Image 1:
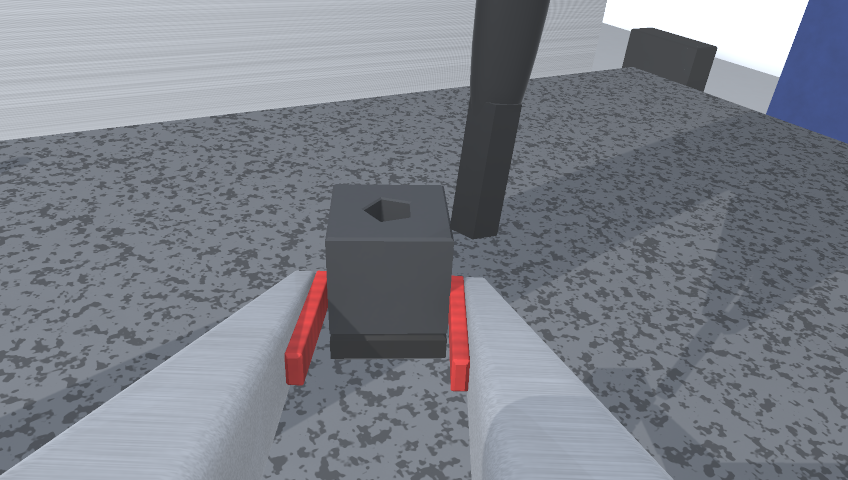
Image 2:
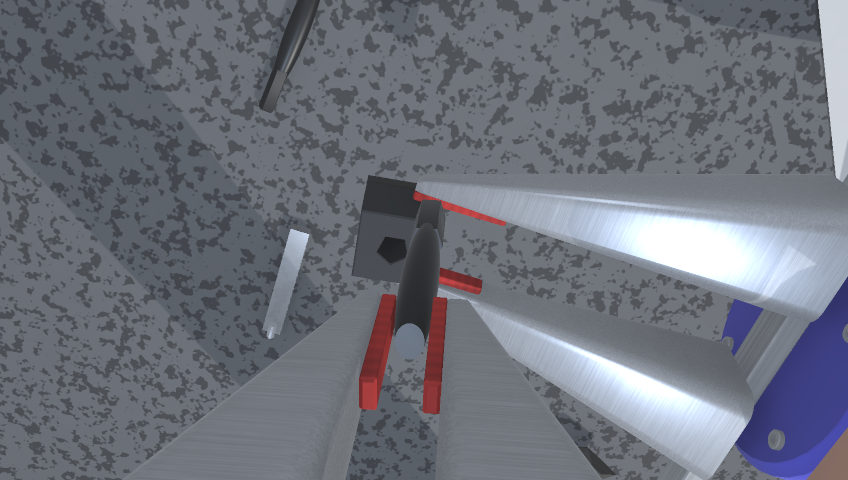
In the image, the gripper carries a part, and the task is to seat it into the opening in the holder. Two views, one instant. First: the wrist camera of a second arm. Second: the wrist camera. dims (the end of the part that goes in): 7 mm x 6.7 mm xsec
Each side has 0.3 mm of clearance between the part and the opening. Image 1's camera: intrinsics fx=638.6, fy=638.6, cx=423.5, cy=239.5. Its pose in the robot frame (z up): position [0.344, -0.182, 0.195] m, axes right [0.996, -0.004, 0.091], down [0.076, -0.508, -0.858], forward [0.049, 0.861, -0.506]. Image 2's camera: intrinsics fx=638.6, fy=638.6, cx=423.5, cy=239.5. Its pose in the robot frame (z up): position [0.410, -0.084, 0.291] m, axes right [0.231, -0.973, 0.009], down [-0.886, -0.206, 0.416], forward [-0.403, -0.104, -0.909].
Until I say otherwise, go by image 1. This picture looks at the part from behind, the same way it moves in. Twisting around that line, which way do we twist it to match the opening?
Clockwise.
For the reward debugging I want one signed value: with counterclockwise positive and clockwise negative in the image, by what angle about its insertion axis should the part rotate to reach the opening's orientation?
-9°
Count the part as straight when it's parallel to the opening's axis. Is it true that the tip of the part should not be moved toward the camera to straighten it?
Yes
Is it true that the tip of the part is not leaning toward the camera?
No
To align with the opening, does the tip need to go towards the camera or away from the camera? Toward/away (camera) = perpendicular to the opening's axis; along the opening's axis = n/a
away
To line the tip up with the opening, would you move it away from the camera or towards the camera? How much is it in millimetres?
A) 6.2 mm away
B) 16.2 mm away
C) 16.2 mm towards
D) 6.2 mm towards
A
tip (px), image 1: (473, 229)
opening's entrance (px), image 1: (389, 209)
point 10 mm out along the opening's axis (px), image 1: (390, 149)
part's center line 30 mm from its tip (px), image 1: (510, 17)
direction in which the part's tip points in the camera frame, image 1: [-0.12, 0.89, 0.43]
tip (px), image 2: (431, 211)
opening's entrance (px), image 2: (392, 250)
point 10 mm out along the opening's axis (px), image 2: (391, 270)
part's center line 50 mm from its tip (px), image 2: (414, 310)
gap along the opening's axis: 0.6 mm
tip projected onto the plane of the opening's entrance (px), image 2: (431, 210)
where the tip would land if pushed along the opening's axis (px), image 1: (473, 232)
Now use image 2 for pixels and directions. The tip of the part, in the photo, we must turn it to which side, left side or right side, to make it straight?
left
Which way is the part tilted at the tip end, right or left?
Right
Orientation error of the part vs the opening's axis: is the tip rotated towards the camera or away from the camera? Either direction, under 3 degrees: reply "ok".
away
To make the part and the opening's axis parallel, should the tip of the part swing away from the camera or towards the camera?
towards
